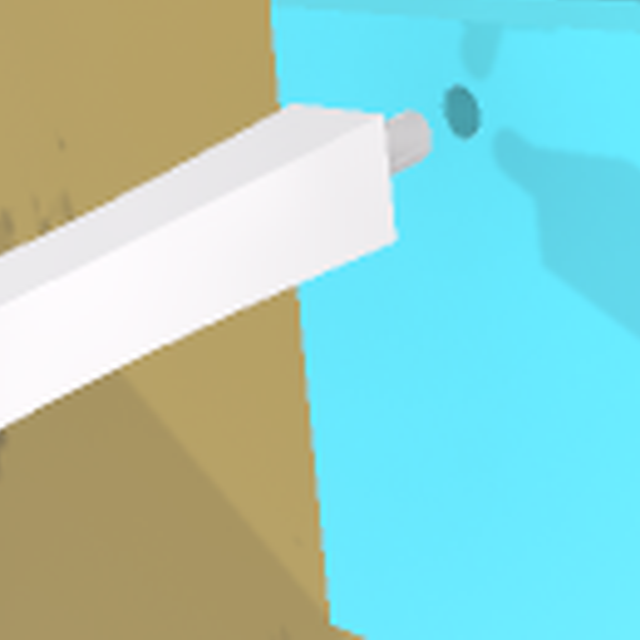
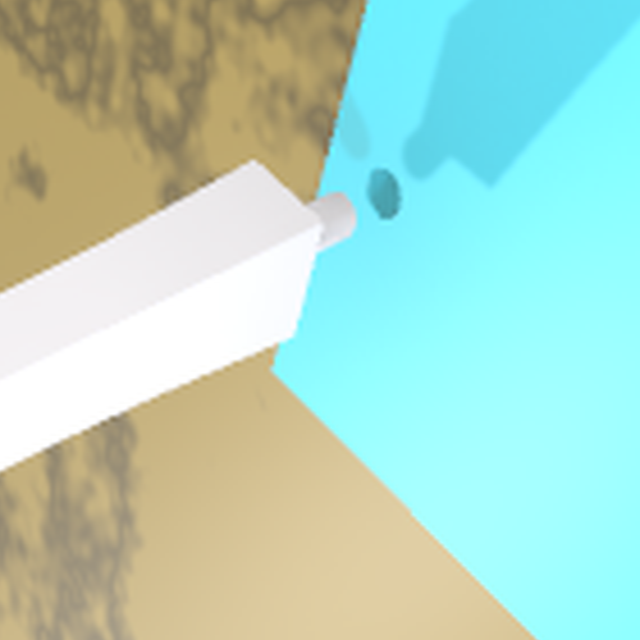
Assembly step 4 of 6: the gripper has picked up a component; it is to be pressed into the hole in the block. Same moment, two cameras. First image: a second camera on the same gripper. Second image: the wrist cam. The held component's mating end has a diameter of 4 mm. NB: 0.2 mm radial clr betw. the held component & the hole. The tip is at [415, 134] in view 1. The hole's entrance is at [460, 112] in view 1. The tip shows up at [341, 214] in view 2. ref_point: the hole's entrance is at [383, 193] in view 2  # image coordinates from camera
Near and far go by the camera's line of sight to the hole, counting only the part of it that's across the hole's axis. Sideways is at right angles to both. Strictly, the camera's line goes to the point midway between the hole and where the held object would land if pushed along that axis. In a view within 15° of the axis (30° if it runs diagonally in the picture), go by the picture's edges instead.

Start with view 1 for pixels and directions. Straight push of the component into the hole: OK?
Yes. It's lined up and straight, so guide it straight in.
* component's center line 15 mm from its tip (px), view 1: [225, 228]
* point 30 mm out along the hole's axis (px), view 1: [54, 312]
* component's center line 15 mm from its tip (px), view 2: [165, 300]
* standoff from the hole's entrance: 4.2 mm
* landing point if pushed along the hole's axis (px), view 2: [383, 193]
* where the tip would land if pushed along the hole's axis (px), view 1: [460, 112]
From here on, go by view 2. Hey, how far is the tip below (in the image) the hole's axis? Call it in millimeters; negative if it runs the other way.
0.0
